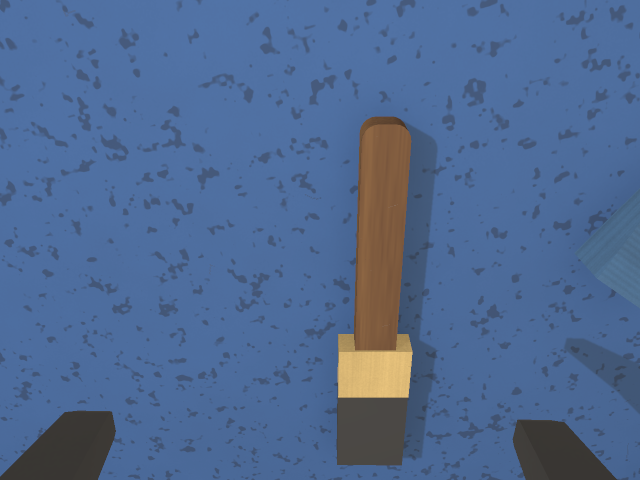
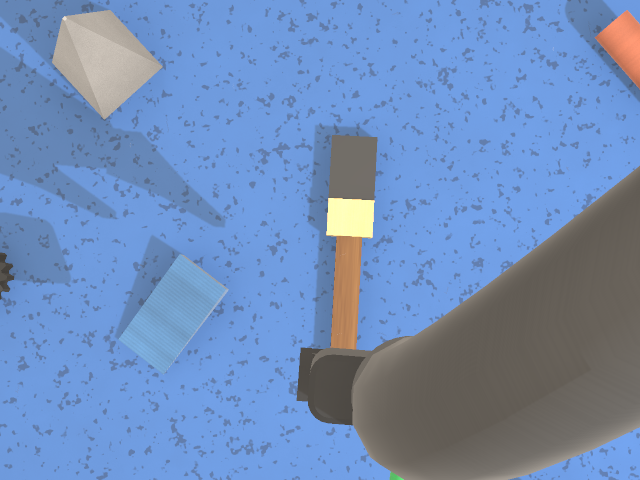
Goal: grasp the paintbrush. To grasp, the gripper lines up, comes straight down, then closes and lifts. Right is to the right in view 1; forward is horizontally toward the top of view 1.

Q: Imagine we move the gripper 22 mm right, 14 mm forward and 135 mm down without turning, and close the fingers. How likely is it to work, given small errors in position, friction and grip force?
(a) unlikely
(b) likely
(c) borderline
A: c
